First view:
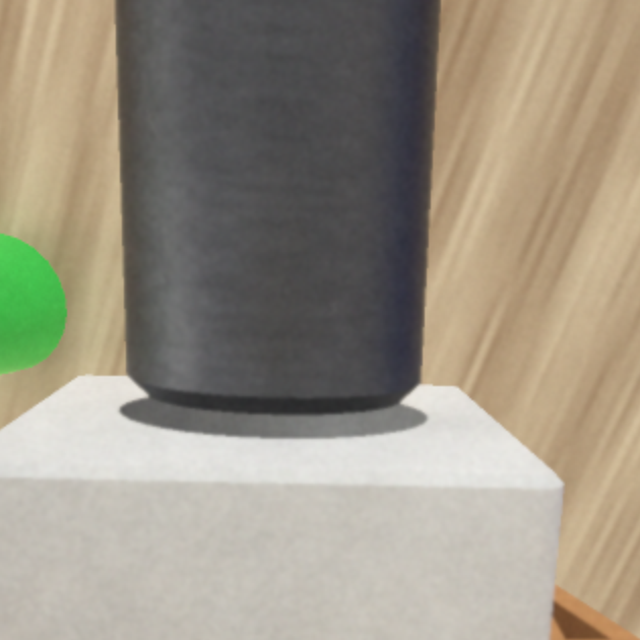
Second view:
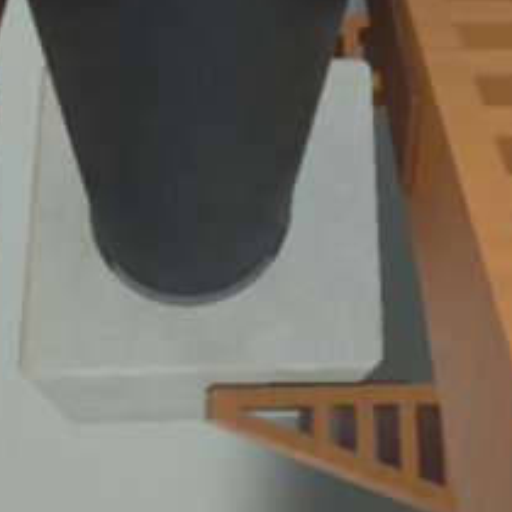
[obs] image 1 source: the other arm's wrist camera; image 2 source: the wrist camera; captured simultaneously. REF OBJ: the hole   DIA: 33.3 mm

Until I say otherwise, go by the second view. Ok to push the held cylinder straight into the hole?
Yes. It's lined up and straight, so guide it straight in.
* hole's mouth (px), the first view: (275, 411)
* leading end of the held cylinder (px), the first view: (275, 394)
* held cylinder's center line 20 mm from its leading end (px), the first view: (277, 199)
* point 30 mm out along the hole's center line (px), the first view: (278, 112)
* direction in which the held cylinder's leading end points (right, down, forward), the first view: [-0.04, 0.95, 0.30]
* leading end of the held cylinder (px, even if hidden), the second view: (191, 198)
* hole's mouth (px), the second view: (191, 201)
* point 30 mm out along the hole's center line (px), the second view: (191, 152)
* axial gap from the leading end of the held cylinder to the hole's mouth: 1.8 mm
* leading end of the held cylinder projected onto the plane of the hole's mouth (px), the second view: (191, 201)
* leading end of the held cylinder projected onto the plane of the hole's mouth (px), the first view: (275, 411)
